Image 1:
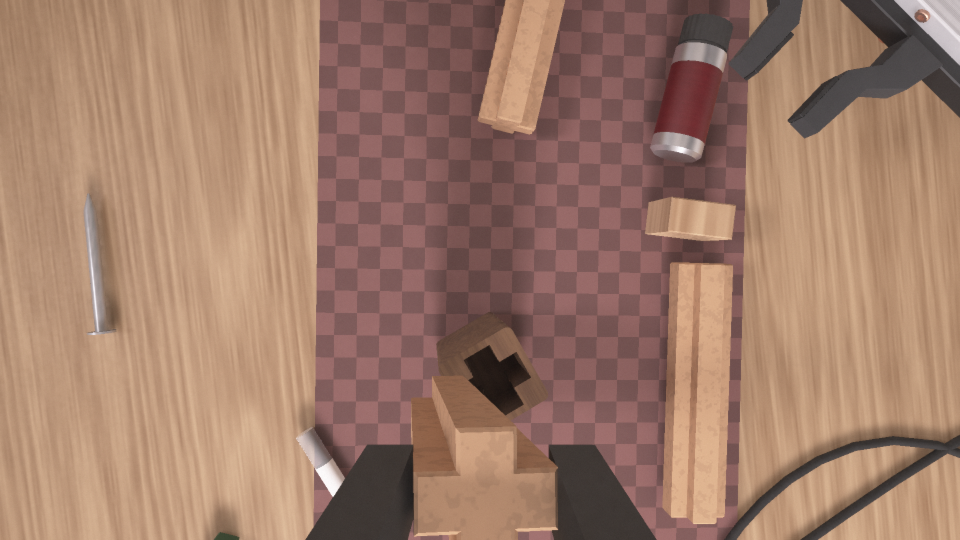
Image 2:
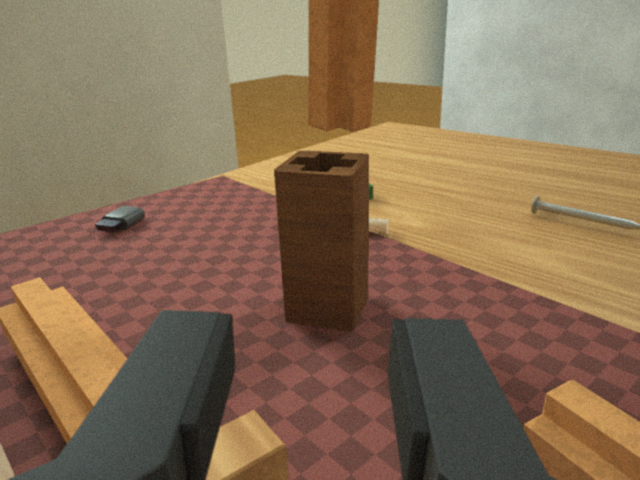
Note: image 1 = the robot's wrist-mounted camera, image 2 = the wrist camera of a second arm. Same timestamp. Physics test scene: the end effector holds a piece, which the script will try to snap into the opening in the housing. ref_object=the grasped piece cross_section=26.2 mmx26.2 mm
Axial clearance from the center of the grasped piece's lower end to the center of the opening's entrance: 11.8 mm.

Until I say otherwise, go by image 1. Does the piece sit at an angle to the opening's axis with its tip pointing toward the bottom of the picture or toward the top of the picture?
Down

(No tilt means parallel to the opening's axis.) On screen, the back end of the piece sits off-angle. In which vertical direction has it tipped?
Up

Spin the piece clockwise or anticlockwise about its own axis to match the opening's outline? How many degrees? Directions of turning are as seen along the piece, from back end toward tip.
Anticlockwise, 30°

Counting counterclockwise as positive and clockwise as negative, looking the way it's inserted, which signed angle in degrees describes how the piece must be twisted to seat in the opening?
30°

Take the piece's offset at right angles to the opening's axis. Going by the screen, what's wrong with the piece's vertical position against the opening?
It's low

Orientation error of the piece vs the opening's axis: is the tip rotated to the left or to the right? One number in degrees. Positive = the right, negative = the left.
-2
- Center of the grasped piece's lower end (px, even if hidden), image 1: [447, 412]
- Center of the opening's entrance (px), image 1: [493, 382]
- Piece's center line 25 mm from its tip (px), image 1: [452, 422]
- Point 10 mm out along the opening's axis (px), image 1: [496, 387]
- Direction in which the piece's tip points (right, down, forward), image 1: [-0.11, 0.08, 0.99]
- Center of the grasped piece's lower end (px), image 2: [339, 122]
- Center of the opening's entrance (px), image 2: [323, 161]
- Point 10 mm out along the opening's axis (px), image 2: [322, 137]
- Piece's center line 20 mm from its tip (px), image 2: [341, 74]
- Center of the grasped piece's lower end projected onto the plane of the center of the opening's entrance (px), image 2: [340, 149]
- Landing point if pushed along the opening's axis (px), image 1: [446, 405]
